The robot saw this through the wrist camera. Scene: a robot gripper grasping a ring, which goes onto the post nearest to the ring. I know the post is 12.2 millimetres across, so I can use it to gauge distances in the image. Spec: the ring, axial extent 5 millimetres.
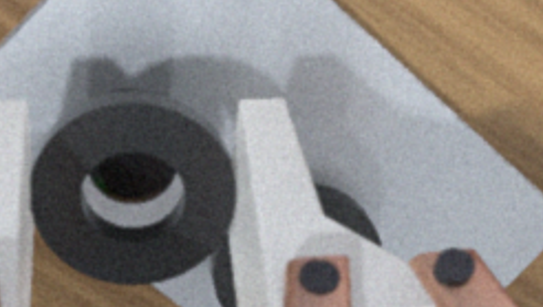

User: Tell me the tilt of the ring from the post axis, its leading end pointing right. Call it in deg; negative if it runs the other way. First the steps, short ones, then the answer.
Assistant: Leading end at x=132, y=183
10 mm back along its center line: x=132, y=216
If it were straight, that would be at x=135, y=215
The difference has a component of 3.1 px left
At about 8.12 px/mm, that's 3.1 / 8.12 = 0.4 mm
Its back end leans asin(0.4 / 10) = 2° that way, so its leading end points right
=> 2

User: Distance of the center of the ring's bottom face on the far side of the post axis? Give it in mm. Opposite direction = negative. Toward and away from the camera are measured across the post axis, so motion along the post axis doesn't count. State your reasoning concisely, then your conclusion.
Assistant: Leading end at x=132, y=183, post at x=133, y=169
Gap along the axis ≈ 0.7 mm
Pushed straight on, it lands at x=132, y=181
Its miss has a component of 11.7 px away from the camera
Scale that way ≈ 6.72 px/mm
Offset = 11.7 / 6.72 = 1.7 mm
=> 1.7

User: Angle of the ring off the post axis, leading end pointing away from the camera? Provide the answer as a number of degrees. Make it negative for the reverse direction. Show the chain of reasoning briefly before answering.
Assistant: If it were straight, the ring would be seen about 25° from end-on
It's seen about 25° from end-on
Its back end leans 25 - 25 = 0°
=> 0

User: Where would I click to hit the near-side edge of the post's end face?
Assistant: x=130, y=139

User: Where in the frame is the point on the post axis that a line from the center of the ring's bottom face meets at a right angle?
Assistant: x=133, y=171
